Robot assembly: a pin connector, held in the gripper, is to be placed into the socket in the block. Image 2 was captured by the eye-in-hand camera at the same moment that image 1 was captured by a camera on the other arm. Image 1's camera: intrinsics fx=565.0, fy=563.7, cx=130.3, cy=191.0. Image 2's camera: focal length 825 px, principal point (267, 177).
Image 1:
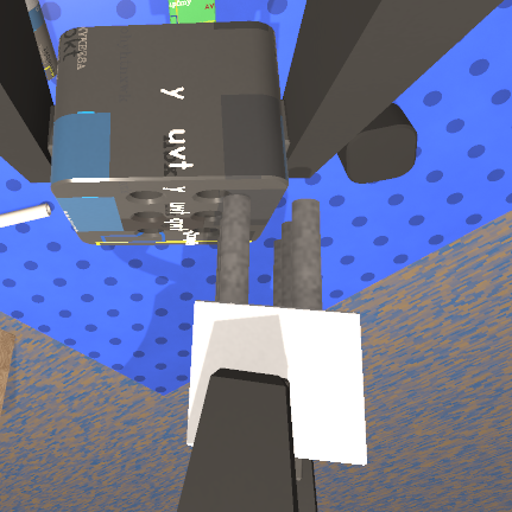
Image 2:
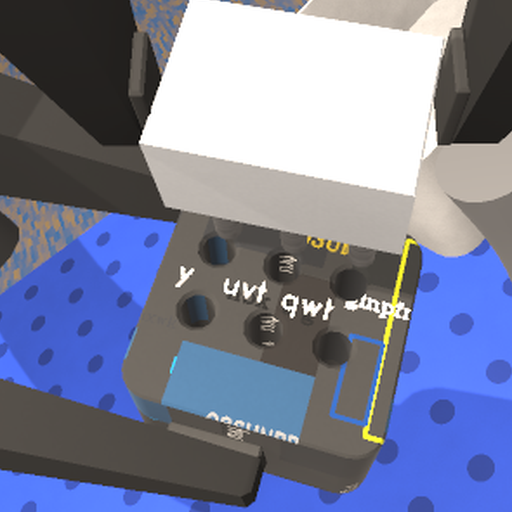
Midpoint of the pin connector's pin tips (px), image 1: (263, 222)
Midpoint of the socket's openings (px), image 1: (178, 216)
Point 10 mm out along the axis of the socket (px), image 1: (179, 265)
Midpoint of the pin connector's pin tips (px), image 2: (301, 211)
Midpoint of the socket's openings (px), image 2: (275, 296)
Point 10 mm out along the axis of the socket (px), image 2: (275, 272)
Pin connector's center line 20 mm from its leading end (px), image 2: (299, 159)
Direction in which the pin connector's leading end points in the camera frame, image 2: [0.06, 0.44, 0.89]
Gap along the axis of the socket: 1.4 mm
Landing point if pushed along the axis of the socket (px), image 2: (301, 214)
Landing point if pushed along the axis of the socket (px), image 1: (262, 216)

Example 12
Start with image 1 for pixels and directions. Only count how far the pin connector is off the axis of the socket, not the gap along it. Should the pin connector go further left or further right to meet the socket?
left

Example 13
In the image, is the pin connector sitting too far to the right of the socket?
Yes

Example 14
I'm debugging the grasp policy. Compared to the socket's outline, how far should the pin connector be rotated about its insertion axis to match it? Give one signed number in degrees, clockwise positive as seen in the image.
2°

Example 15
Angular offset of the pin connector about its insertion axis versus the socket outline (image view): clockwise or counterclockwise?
counterclockwise

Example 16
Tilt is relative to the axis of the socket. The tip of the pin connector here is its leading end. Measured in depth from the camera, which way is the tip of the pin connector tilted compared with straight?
Away from the camera

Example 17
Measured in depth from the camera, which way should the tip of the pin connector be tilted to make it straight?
Toward the camera

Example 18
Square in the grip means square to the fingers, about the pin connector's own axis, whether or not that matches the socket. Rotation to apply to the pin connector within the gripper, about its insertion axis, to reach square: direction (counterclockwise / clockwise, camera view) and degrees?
counterclockwise, 13°

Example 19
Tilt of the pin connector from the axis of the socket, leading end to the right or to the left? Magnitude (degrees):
5 degrees right

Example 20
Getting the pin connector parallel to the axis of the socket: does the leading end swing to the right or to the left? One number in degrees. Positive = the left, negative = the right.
+5

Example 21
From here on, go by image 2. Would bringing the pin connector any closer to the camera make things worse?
No

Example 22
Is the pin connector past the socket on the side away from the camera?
Yes

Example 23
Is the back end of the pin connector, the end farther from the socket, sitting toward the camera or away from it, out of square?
Toward the camera

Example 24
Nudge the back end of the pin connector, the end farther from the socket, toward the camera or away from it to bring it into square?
Away from it
